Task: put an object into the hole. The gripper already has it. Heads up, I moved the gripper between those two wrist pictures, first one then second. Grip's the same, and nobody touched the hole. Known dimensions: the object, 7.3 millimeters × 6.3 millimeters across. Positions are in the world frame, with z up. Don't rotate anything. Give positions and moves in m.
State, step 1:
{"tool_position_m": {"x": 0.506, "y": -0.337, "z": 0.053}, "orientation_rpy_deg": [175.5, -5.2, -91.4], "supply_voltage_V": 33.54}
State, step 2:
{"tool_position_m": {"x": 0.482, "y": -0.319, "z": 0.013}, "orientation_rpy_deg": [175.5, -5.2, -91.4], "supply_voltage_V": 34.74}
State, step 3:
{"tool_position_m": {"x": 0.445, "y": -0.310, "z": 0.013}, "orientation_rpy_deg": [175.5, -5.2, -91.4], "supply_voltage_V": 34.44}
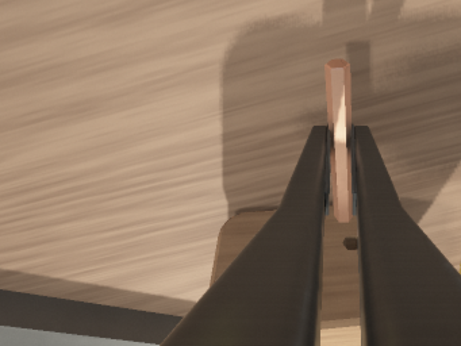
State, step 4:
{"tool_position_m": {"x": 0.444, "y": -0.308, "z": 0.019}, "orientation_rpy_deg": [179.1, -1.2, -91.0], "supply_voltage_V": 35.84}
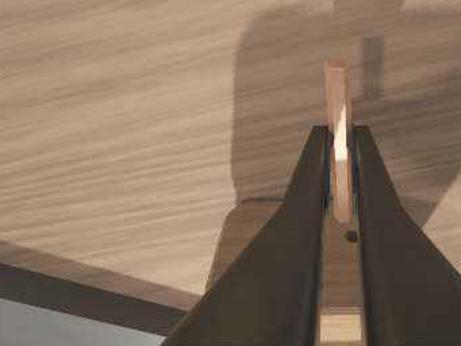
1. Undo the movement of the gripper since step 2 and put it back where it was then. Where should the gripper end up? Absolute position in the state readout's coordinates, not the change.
{"x": 0.482, "y": -0.319, "z": 0.013}
